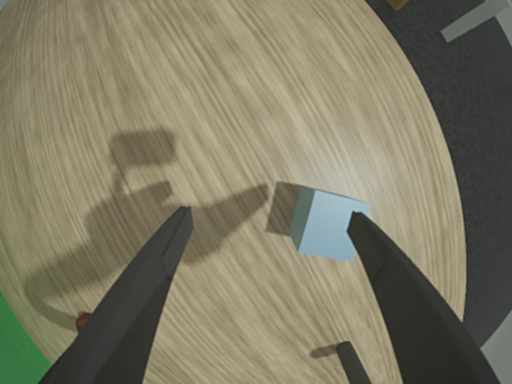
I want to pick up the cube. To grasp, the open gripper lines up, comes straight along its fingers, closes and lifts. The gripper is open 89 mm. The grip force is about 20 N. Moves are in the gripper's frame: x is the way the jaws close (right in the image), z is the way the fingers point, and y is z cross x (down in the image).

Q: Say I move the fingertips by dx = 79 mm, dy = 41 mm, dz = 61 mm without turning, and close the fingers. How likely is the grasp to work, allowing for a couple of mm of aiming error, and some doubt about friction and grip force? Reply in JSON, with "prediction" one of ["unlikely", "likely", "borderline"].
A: {"prediction": "unlikely"}

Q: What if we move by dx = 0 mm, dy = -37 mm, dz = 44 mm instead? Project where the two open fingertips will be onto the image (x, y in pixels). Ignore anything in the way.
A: (206, 134) and (336, 140)

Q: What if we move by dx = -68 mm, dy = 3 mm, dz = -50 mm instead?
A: (55, 263) and (216, 299)
